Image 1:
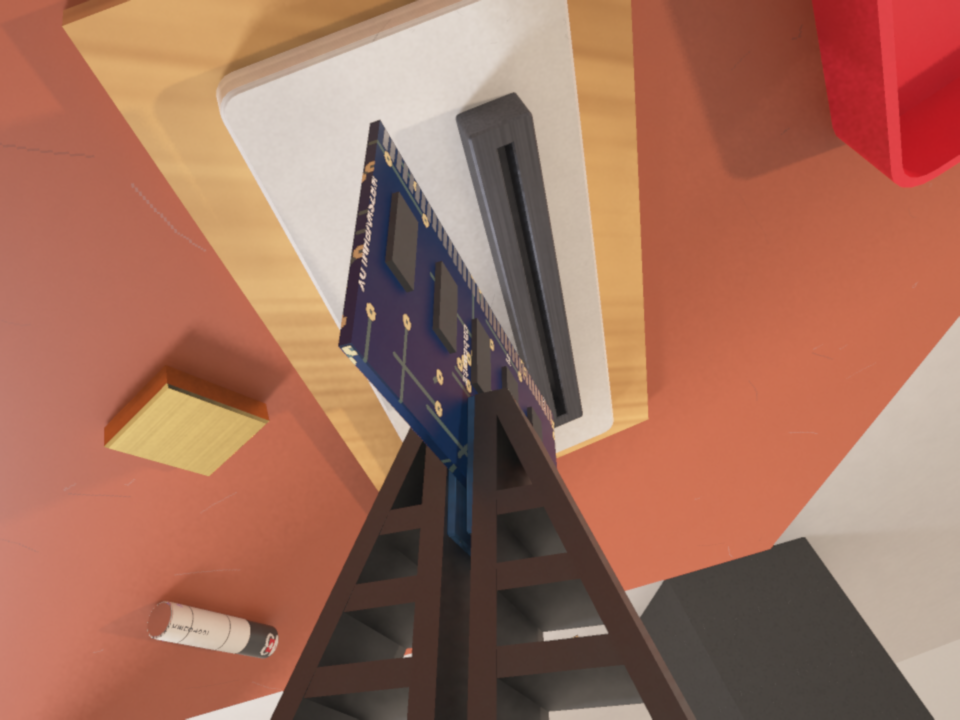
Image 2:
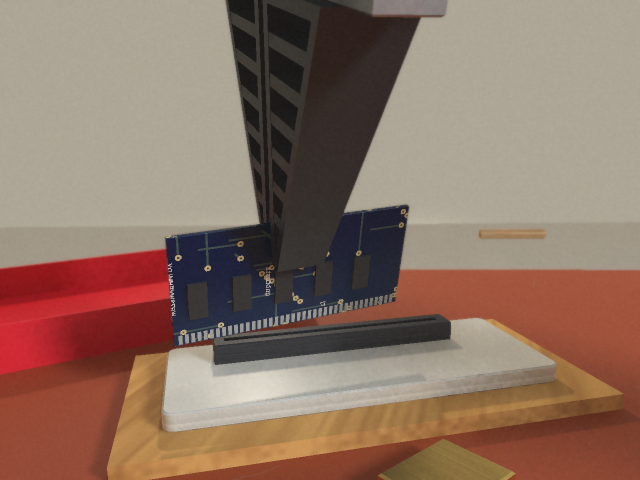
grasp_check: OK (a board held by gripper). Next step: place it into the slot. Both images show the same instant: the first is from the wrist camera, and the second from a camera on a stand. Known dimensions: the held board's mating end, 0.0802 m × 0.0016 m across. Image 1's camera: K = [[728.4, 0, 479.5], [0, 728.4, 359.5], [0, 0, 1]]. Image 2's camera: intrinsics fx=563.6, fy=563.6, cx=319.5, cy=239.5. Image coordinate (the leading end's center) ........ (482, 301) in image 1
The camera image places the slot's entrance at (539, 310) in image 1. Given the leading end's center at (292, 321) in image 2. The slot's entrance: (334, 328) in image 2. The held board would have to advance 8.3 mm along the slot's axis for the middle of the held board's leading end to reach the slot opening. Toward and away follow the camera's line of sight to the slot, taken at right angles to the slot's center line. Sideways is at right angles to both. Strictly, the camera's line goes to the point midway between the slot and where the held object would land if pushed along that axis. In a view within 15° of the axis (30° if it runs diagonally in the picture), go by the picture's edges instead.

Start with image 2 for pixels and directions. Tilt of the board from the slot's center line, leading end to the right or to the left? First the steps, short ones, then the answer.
Leading end at (292, 321)
10 mm back along its center line: (293, 297)
If it were straight, that would be at (291, 293)
The difference has a component of 2.3 px to the right
At about 2.95 px/mm, that's 2.3 / 2.95 = 0.8 mm
Its rear end leans asin(0.8 / 10) = 5° that way, so its leading end points to the left
Final answer: Left
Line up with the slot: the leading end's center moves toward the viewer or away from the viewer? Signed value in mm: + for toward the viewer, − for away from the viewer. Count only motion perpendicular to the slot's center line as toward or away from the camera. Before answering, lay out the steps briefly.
Image 2: leading end at (292, 321), slot at (334, 328)
Image 1: leading end at (482, 301), slot at (539, 310)
Let g be the gap along the axis, d the offset away from image 2's camera, and s the offset to the right in image 2
s ≈ -15.0 mm
In image 2 it looks 2.7 mm out along the axis: 0.95 g + 0.32 d + 0.01 s = 2.7
In image 1 it looks -8.0 mm across the axis (right is positive): 0.92 d - 0.4 s = -8.0
Solving: g = 8.1 mm, d = -15.2 mm
Final answer: -15.2
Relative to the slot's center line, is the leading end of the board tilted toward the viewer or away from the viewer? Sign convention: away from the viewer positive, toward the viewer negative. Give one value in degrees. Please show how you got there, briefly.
If it were straight, the board would be seen about 72° from end-on
It's seen about 53° from end-on
Its rear end leans 72 - 53 = 19° toward the viewer, so its leading end points away from the viewer
Final answer: 19
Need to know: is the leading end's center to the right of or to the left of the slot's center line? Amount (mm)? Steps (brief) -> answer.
Leading end at (292, 321), slot at (334, 328)
Gap along the axis ≈ 8.3 mm
Pushed straight in, it lands at (293, 344)
Its miss has a component of 41.6 px to the left
Scale that way ≈ 2.77 px/mm
Offset = 41.6 / 2.77 = 15.0 mm
Final answer: 15.0 mm left
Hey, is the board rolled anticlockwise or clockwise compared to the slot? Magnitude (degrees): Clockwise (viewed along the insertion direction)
10° anticlockwise
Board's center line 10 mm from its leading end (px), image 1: (482, 345)
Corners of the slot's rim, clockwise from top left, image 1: (498, 154), (513, 148), (566, 412), (557, 416)
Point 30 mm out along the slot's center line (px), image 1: (603, 421)
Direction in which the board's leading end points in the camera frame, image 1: [0.00, -0.80, 0.60]
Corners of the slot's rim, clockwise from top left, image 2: (226, 338), (431, 317), (434, 319), (227, 340)
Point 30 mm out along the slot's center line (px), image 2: (332, 249)
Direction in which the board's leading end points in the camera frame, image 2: [-0.06, 0.87, 0.48]
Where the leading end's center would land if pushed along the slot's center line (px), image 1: (467, 271)
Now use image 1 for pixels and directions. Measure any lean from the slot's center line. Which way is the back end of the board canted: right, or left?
It's canted left.
